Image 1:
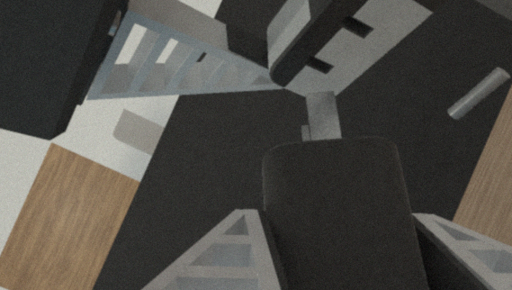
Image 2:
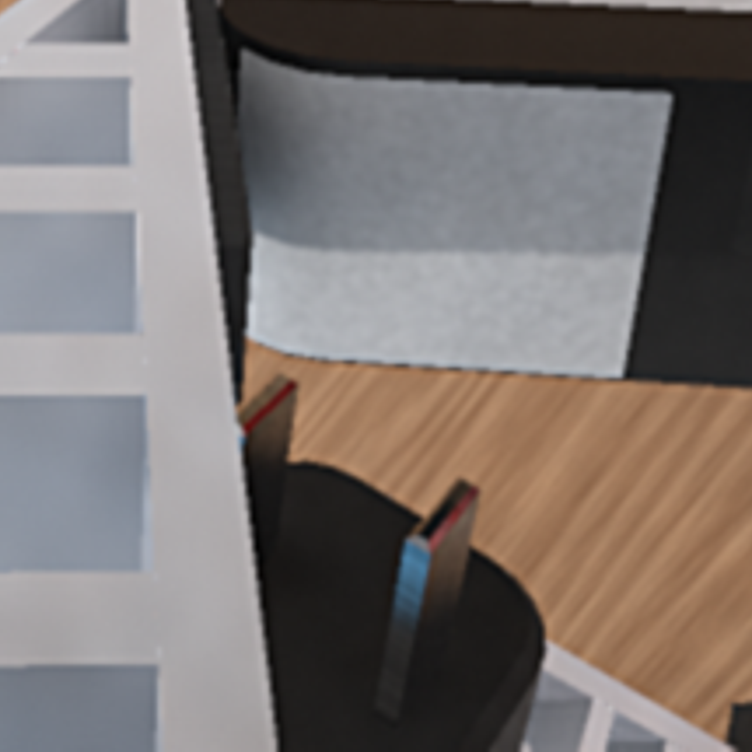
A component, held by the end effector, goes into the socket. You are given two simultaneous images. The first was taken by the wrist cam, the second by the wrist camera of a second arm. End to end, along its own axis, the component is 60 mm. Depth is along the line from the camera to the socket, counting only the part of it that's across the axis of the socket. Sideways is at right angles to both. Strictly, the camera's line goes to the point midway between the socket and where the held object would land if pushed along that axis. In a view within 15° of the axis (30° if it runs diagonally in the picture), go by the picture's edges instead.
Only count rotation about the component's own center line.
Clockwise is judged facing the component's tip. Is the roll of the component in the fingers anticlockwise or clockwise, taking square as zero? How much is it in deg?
Clockwise, 10°
